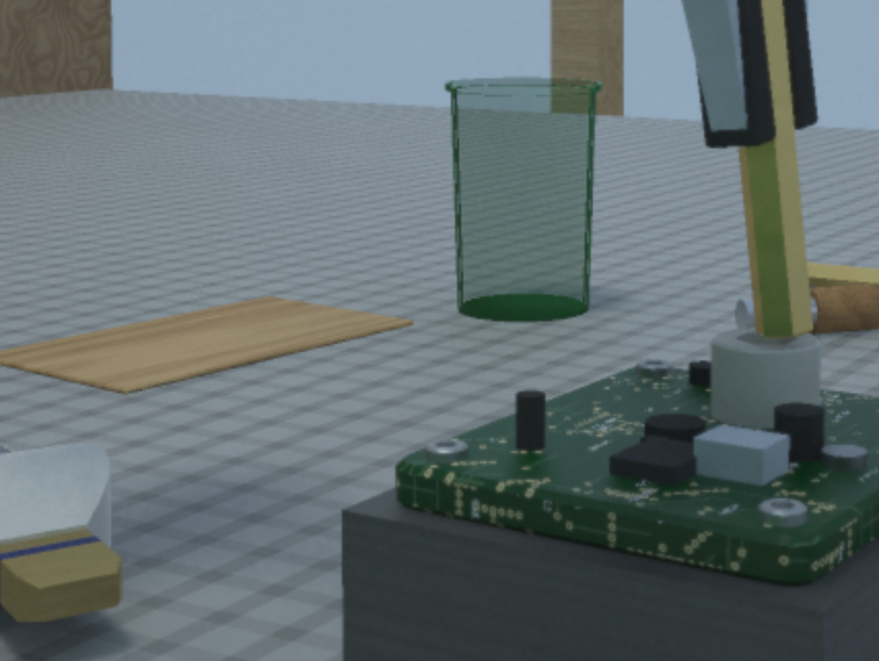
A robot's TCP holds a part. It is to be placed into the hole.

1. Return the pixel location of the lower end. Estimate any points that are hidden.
[784, 333]
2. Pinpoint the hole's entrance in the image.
[766, 338]
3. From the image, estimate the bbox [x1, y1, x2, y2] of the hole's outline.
[735, 332, 796, 344]
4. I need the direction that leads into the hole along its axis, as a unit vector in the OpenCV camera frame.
[0.00, 1.00, 0.08]
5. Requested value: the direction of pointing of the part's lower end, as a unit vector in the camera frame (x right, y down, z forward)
[0.10, 0.99, 0.07]
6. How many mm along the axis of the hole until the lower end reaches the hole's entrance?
2 mm
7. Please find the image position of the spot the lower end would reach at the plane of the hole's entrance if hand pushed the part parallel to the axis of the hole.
[784, 345]
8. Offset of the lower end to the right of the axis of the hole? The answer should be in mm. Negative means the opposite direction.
+2
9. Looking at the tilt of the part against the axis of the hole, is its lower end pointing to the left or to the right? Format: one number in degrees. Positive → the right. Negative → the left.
+6
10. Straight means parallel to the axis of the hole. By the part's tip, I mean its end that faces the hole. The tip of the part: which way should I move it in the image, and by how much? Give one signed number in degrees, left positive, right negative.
6°
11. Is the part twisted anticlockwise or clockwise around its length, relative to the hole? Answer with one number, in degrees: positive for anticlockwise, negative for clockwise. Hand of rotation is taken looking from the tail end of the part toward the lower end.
-17
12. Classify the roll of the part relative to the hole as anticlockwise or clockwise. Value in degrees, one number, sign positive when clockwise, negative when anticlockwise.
+17
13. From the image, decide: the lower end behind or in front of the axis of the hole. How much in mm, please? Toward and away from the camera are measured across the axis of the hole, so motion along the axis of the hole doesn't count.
4 mm in front
